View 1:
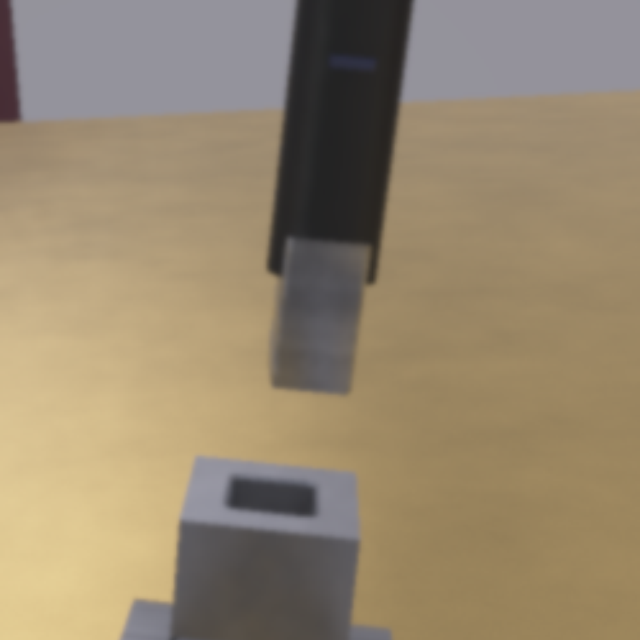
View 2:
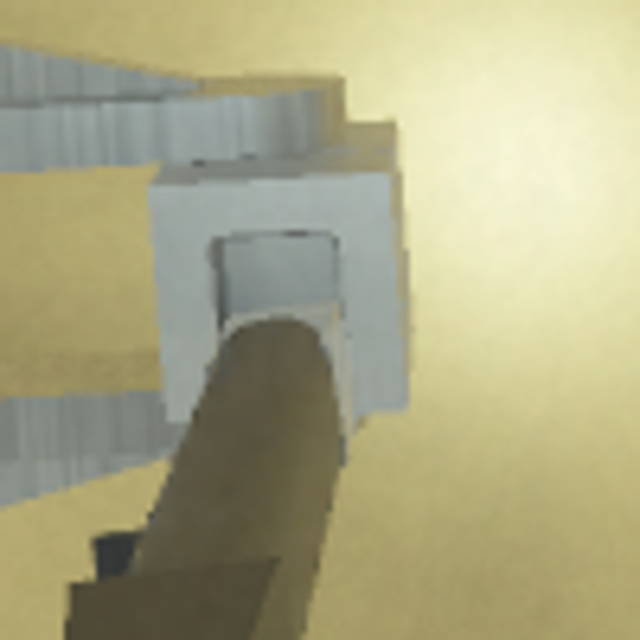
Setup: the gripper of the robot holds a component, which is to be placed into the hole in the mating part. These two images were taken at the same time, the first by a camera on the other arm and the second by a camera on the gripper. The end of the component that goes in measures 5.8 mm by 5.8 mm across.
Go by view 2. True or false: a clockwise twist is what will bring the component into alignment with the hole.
True
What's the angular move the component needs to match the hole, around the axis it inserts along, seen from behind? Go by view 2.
5 degrees clockwise
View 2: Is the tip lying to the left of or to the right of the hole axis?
Right
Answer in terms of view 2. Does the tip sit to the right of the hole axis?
Yes
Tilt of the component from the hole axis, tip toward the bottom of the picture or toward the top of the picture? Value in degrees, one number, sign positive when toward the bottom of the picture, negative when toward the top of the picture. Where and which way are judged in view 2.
-1
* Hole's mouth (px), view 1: (272, 494)
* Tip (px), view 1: (307, 379)
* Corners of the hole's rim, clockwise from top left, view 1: (231, 473), (316, 483), (316, 517), (225, 507)
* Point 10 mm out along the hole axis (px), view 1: (284, 365)
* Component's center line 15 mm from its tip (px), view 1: (332, 177)
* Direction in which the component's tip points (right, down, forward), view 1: [-0.09, 0.96, 0.26]
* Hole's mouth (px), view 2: (276, 299)
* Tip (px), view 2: (292, 363)
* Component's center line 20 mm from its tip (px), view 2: (262, 461)
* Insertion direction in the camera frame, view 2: [0.18, -0.05, 0.98]
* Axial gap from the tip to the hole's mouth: 8.8 mm
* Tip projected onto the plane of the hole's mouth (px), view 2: (301, 331)
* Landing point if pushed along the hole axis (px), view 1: (296, 491)
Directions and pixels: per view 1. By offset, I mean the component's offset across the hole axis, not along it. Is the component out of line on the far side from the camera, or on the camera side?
On the far side from the camera, 1.2 mm.
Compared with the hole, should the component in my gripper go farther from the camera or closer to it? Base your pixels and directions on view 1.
It should go closer to the camera.
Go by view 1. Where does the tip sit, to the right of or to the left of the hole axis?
Right
